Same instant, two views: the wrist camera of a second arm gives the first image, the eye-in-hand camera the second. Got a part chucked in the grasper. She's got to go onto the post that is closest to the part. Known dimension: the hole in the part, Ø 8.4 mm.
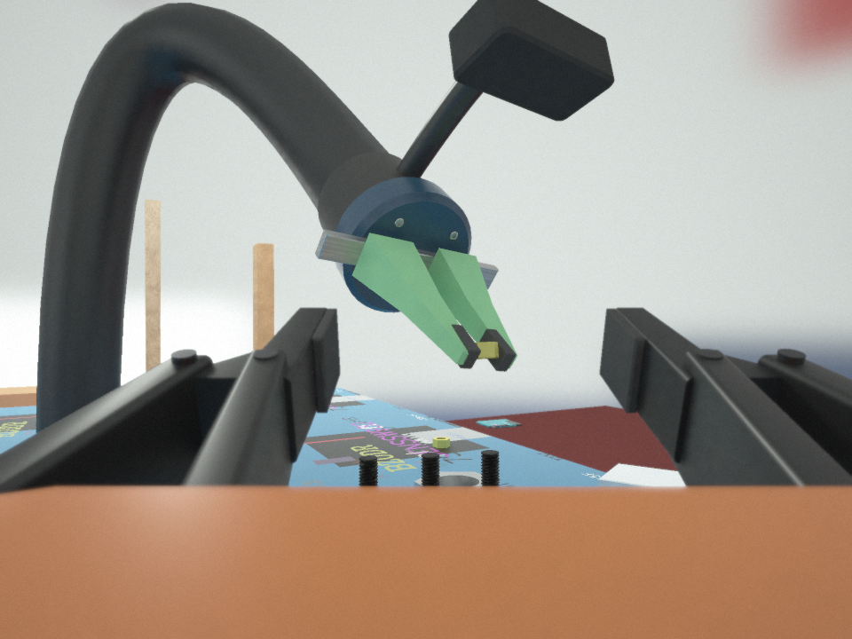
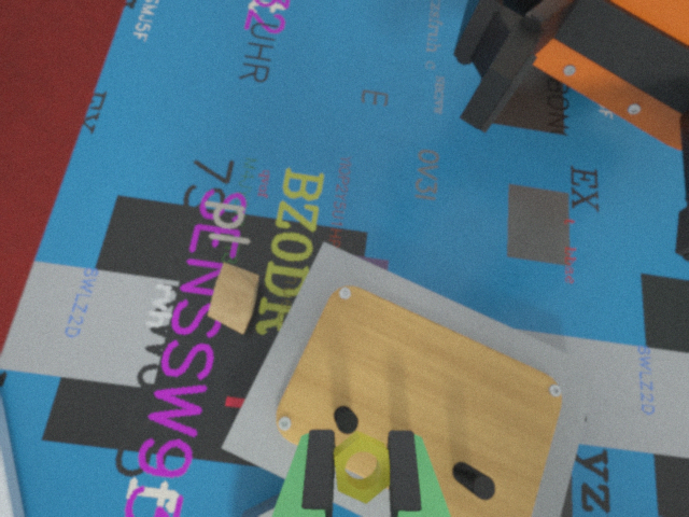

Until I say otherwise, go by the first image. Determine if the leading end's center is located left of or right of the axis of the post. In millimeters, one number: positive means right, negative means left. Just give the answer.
-3
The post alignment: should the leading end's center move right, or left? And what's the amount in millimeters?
3 mm right
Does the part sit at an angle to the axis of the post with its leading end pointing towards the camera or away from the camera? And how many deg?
5° towards
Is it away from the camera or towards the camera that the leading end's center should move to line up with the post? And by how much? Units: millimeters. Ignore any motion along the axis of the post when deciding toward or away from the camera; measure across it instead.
3 mm towards
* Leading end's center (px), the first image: (482,358)
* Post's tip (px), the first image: (490,451)
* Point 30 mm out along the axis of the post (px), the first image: (489,381)
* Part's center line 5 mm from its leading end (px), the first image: (481,347)
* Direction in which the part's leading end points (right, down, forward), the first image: [0.07, 0.99, -0.10]
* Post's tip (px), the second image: (347,422)
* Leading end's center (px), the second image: (360,460)
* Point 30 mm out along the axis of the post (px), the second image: (356,435)
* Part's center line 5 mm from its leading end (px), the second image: (362,467)
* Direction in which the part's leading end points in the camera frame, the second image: [-0.07, 0.15, 0.99]
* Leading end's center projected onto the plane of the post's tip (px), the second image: (347,436)
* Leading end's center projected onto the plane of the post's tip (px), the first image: (482,449)
